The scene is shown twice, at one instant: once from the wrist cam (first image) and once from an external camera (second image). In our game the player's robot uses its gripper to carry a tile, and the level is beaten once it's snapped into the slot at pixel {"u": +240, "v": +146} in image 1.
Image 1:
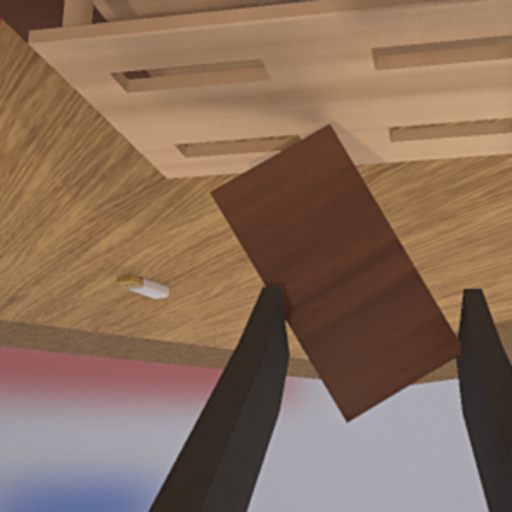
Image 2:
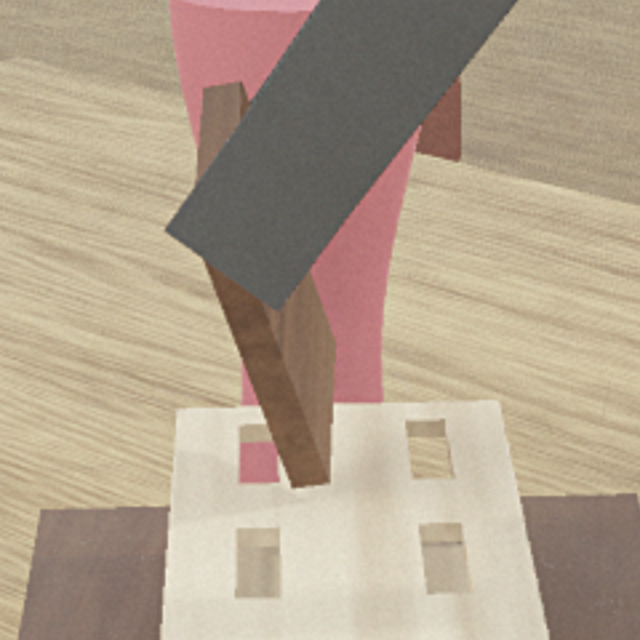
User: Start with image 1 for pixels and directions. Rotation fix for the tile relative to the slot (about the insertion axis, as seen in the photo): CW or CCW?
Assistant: CCW
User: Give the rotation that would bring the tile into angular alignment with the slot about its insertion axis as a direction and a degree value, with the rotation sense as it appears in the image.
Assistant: anticlockwise 7.0 deg
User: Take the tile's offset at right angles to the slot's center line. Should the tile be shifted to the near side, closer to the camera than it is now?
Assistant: No
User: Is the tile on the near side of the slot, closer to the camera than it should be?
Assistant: Yes
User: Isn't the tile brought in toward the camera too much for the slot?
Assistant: Yes
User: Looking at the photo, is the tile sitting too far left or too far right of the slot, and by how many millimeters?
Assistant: Too far right, 7.4 mm
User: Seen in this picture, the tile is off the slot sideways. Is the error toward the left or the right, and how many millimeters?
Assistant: Toward the right, 7.4 mm
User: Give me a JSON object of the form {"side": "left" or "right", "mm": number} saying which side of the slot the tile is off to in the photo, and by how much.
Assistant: {"side": "right", "mm": 7.4}
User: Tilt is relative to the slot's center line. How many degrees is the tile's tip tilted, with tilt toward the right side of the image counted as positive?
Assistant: -31.7°
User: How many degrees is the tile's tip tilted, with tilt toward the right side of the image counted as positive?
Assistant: -31.7°
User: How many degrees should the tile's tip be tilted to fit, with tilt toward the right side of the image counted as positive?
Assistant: 31.7°
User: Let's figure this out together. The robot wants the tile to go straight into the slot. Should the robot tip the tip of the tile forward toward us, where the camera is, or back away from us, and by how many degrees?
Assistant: Back away from us, 4.3 degrees.
